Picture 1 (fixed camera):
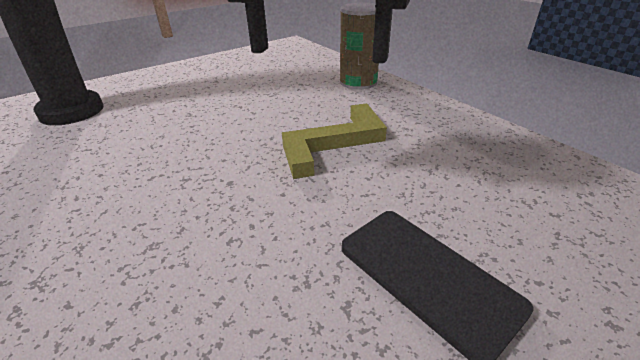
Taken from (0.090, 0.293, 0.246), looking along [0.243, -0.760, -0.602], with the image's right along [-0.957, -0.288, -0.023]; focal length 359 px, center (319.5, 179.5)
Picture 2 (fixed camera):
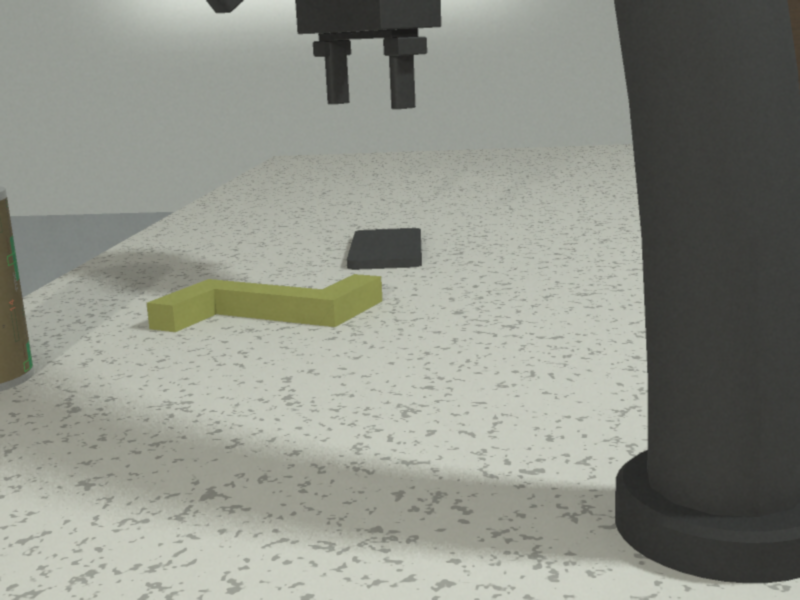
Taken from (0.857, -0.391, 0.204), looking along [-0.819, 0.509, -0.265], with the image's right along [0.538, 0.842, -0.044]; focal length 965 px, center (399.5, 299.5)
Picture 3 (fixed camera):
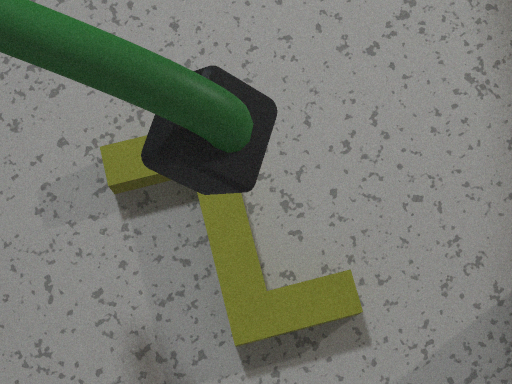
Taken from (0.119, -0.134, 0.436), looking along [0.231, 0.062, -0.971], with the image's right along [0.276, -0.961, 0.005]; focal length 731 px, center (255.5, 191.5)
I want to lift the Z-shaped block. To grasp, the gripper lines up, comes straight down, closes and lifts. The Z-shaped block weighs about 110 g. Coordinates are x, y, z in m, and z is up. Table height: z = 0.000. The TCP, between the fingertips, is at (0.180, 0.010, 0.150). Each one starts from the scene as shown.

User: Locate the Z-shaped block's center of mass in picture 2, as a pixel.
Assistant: (268, 302)

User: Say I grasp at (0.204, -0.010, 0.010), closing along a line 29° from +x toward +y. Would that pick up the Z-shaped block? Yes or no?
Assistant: No

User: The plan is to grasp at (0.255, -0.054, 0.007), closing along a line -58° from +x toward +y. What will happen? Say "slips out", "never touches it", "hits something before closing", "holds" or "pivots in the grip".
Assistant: hits something before closing

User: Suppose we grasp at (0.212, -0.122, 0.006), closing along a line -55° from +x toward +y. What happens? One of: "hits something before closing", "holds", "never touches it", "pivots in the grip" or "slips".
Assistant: holds

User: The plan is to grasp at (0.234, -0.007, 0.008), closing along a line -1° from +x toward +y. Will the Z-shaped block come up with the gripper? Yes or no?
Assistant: No
